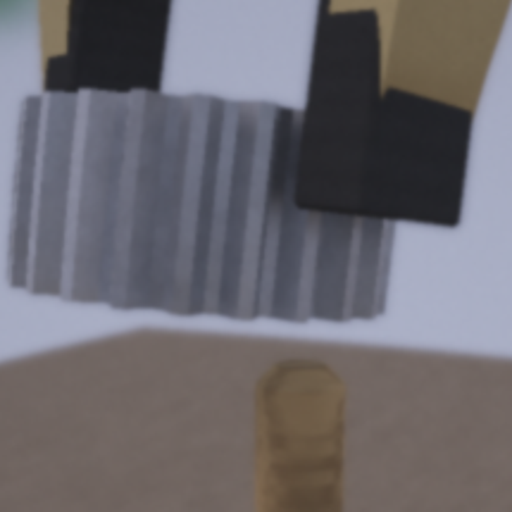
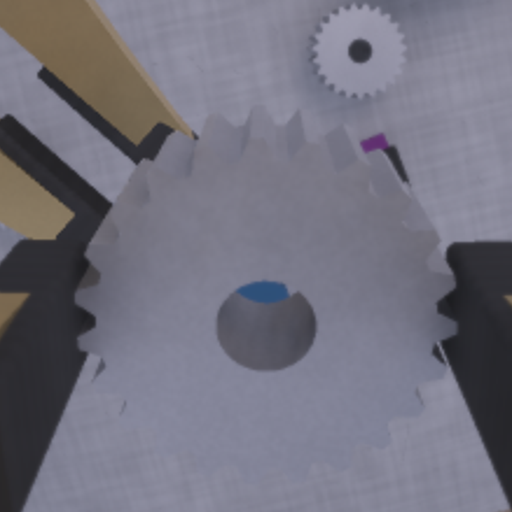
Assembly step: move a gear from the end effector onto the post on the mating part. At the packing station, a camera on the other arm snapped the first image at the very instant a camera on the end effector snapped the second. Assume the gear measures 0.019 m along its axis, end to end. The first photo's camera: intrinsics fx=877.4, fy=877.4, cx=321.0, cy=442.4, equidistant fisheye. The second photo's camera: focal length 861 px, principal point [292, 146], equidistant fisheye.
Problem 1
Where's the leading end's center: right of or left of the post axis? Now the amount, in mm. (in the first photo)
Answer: Left, 11.1 mm
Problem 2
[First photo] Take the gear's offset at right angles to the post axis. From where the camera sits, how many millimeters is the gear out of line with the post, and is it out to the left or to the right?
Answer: 11.1 mm, to the left
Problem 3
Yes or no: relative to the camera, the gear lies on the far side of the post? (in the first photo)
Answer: Yes
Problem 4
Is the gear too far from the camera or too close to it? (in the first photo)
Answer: Too far from the camera, by 5.0 mm.
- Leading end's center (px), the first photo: [195, 291]
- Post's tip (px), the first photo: [300, 364]
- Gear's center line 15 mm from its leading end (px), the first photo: [210, 153]
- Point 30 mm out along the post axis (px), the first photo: [304, 74]
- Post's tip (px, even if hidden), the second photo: [182, 288]
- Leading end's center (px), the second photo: [266, 264]
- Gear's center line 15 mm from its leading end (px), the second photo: [266, 312]
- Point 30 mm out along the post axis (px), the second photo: [173, 377]
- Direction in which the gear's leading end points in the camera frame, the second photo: [-0.03, -0.22, 0.98]
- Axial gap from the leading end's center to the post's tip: 7.1 mm
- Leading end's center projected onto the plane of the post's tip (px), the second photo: [263, 249]
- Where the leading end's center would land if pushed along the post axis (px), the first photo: [196, 356]
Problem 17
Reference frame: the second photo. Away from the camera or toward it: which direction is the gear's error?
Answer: Toward the camera.
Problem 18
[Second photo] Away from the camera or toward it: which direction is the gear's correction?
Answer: Away from the camera.
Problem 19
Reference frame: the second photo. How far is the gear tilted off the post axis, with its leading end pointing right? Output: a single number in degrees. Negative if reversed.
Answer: 4
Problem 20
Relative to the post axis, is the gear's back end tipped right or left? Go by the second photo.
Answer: Left
